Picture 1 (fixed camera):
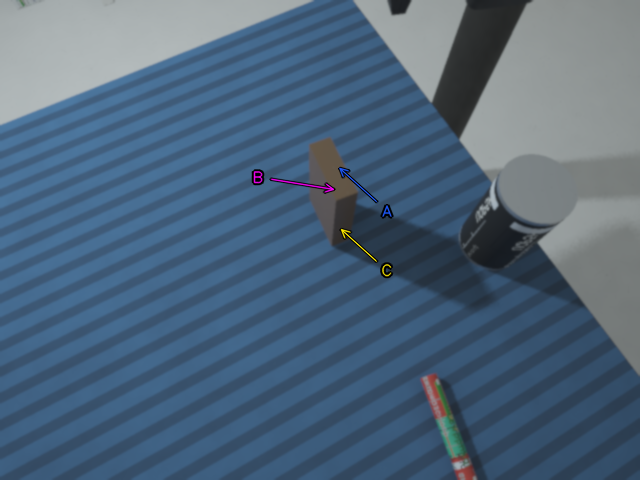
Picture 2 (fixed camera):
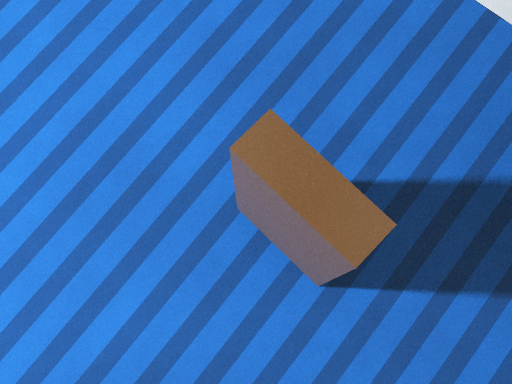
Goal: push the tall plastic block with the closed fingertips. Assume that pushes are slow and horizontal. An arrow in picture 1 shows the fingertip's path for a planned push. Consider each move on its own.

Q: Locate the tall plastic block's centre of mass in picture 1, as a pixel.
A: (330, 196)

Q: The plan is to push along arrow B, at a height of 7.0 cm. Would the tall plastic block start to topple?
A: Yes.

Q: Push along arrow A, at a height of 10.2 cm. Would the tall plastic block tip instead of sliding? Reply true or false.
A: true
